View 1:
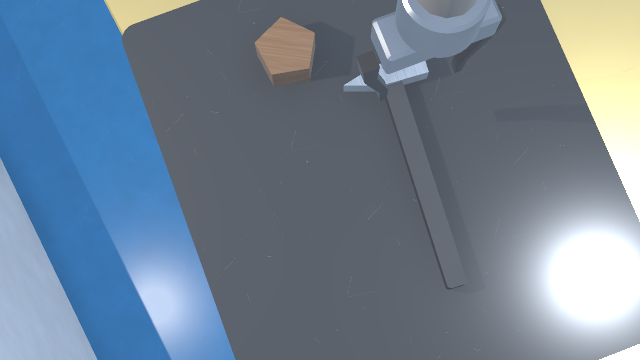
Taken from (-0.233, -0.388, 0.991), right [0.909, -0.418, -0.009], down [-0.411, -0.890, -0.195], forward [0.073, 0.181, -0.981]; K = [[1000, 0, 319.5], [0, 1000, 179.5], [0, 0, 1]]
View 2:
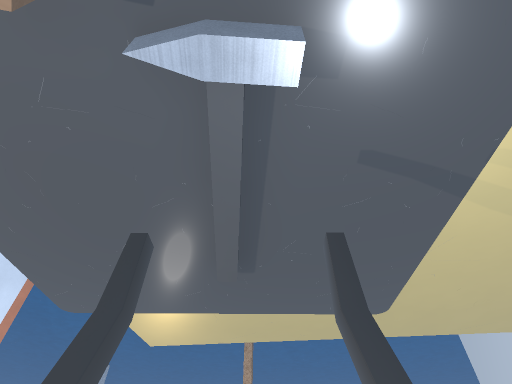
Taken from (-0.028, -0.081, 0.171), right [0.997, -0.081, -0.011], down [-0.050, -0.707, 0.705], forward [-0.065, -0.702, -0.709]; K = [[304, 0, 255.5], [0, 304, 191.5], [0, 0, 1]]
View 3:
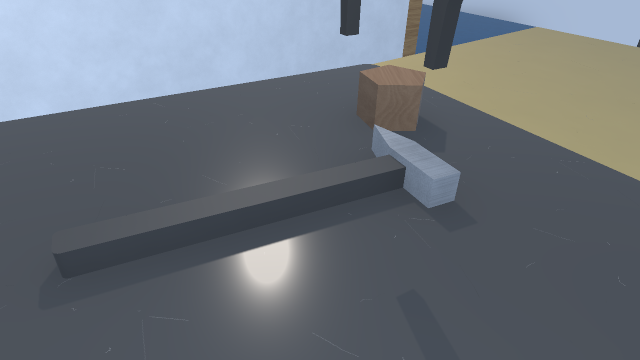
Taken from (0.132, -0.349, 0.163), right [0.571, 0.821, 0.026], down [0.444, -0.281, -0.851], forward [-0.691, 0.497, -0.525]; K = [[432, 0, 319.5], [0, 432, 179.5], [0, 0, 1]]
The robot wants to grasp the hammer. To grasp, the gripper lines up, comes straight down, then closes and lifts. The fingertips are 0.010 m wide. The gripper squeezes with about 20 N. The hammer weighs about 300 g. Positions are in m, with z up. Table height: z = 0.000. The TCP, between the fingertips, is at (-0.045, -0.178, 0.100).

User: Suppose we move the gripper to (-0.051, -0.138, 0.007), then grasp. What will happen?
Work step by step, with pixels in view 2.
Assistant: Open fingertips: (159, 48) and (290, 46)
Their height above the table: 0.007 m
Way in: a finger hits the hammer at (294, 47).
Answer: A finger hits the hammer on the way in.
